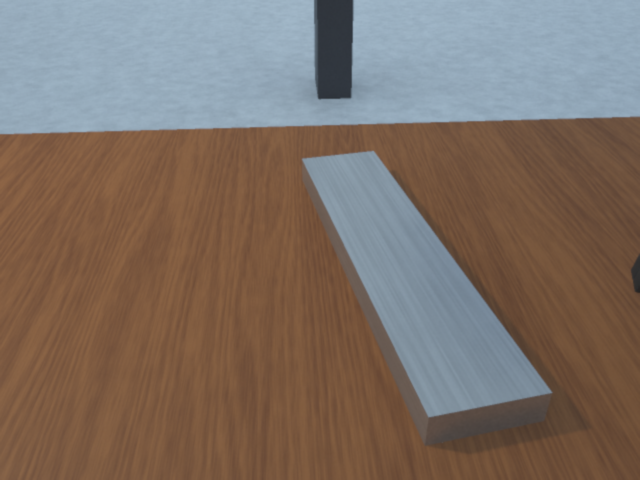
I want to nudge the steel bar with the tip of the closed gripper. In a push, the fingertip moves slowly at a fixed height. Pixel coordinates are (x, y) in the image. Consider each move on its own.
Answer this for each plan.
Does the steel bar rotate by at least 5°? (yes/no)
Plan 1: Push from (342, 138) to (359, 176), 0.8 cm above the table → no
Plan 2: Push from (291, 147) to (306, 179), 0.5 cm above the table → no
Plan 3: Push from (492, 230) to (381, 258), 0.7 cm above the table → no
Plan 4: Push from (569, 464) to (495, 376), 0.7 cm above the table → no
